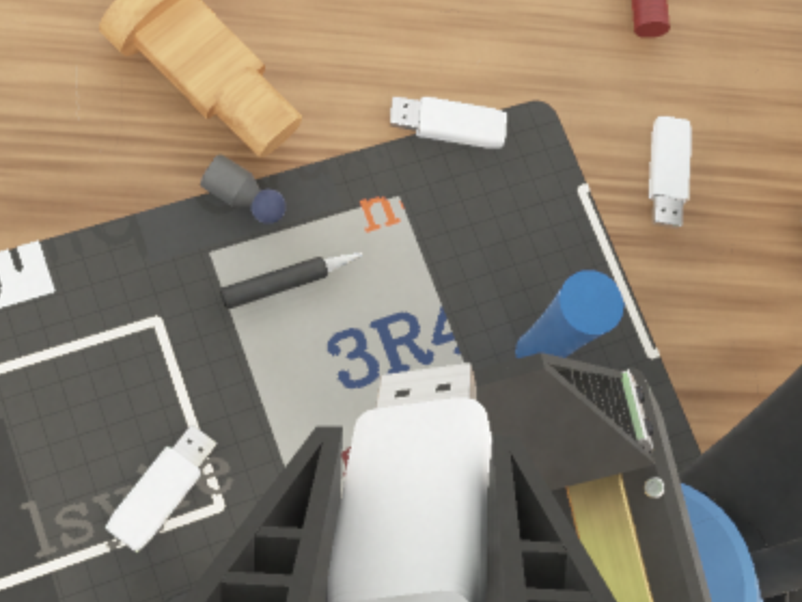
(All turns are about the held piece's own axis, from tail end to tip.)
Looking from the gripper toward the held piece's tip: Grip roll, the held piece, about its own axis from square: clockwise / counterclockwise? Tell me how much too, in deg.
14° counterclockwise
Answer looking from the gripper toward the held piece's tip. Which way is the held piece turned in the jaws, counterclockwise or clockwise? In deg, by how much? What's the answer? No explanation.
14° counterclockwise
